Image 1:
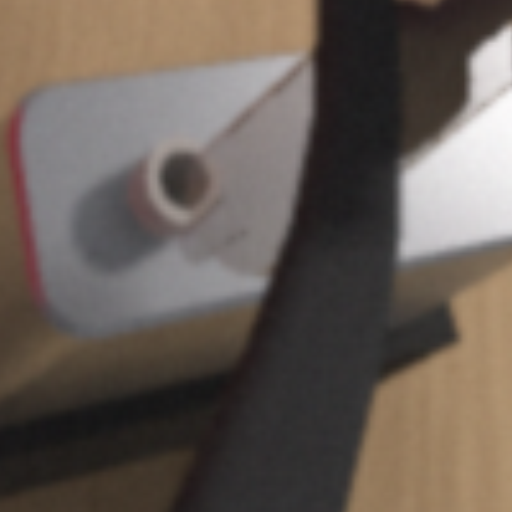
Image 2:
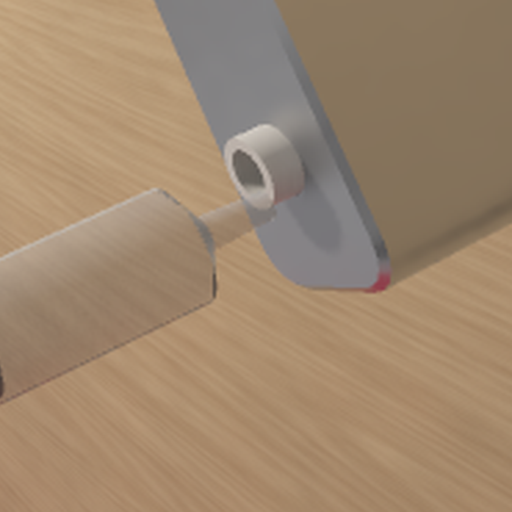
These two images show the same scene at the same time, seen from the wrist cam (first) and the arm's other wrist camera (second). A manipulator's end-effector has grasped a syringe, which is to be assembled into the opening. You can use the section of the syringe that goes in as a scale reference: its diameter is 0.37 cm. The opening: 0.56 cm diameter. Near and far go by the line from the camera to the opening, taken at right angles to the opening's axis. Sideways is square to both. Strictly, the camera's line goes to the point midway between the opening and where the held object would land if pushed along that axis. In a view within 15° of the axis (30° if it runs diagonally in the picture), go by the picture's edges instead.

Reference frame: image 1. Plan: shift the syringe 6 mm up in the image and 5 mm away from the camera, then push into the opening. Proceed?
No. Swing the syringe's tail end 3° down in the image, pivoting on its leading end. Then make that move, and push it straight in.
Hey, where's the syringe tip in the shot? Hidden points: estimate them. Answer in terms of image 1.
[193, 248]
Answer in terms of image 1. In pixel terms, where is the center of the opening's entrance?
[184, 179]
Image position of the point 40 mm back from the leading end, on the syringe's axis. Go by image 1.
[408, 67]
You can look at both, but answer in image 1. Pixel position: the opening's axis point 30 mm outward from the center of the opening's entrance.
[335, 64]
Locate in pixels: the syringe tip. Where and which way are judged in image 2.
[267, 204]
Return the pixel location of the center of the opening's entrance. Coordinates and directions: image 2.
[248, 173]
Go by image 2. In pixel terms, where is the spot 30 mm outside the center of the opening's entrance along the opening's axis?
[17, 282]
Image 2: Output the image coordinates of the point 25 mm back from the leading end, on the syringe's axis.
[63, 300]
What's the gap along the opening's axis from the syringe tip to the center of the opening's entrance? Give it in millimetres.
3 mm
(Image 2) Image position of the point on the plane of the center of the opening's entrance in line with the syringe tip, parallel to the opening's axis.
[292, 193]
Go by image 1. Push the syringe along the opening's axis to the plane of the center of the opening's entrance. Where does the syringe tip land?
[177, 259]
